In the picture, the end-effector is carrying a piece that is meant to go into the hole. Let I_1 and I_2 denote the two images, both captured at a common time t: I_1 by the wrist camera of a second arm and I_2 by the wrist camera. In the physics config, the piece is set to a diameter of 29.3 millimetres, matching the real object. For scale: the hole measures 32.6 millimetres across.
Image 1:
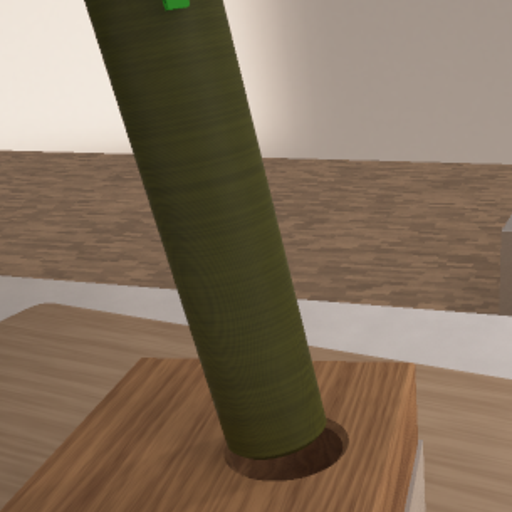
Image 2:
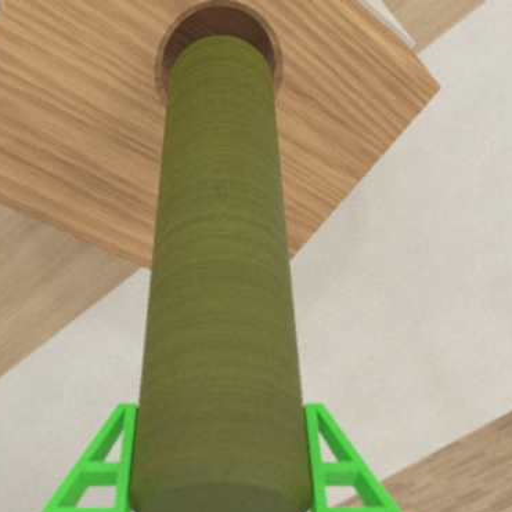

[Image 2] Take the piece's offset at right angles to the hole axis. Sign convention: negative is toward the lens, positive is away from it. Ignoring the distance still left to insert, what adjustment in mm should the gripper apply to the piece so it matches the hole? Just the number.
-2.0
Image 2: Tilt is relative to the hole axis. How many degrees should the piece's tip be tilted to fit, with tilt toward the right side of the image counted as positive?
-7°
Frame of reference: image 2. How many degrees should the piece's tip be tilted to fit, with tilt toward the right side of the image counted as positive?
-7°
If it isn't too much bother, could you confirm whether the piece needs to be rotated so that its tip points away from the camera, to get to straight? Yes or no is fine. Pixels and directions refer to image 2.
Yes
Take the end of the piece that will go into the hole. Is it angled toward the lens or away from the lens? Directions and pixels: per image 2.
Toward the lens
